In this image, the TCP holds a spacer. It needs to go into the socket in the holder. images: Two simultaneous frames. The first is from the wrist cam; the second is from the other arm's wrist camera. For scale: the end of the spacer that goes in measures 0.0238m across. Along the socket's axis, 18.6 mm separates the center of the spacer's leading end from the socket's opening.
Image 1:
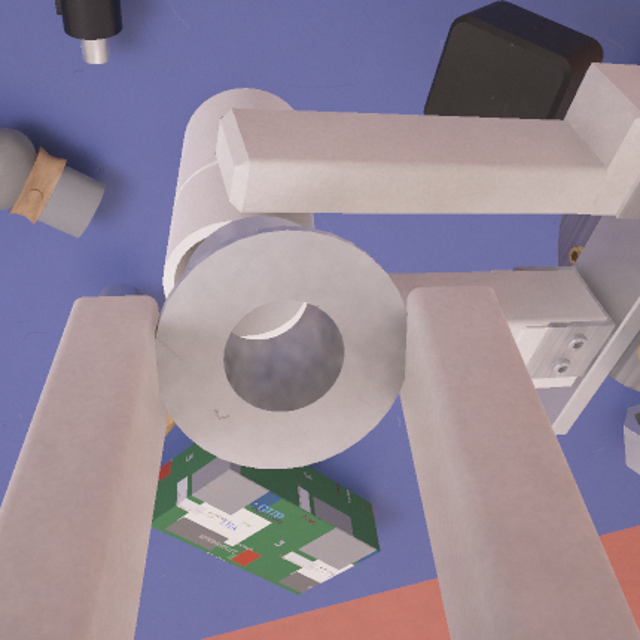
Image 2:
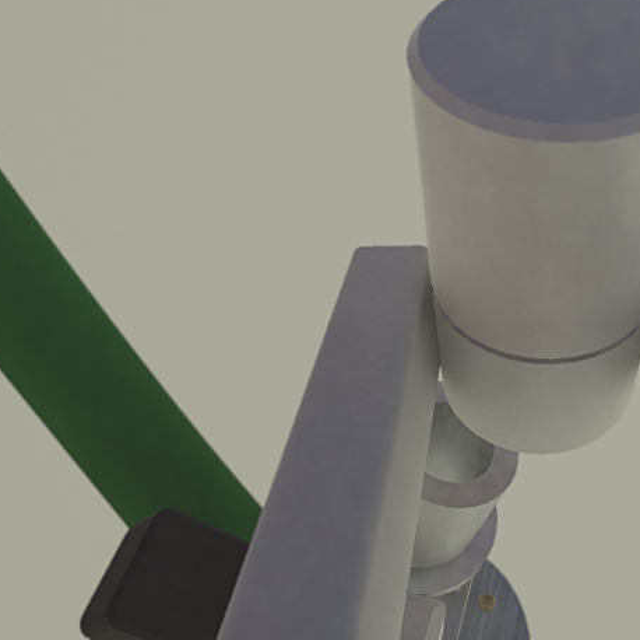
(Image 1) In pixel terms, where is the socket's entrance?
(240, 286)
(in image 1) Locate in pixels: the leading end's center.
(259, 293)
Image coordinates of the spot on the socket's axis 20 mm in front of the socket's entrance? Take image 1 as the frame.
(238, 363)
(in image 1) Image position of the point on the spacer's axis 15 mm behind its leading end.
(274, 330)
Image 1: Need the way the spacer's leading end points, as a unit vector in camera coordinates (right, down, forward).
[-0.12, -0.40, 0.91]
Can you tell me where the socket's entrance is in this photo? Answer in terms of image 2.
(538, 368)
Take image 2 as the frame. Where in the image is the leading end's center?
(450, 440)
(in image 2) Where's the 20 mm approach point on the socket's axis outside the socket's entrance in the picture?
(534, 438)
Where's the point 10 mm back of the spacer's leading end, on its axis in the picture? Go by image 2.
(433, 472)
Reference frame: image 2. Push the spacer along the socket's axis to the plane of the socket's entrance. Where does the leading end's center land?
(443, 374)
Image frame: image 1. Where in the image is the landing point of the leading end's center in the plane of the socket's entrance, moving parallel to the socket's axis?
(260, 224)
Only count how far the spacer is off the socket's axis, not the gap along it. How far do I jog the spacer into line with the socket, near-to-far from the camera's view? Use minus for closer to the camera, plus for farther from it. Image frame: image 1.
+13 mm
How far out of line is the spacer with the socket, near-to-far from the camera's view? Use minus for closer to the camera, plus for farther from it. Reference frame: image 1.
-13 mm
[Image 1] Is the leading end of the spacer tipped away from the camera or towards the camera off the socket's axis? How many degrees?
19 degrees away
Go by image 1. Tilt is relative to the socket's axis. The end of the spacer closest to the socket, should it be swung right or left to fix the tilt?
It should be swung right.
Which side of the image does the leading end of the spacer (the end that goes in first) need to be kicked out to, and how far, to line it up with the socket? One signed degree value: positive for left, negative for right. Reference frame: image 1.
-7°
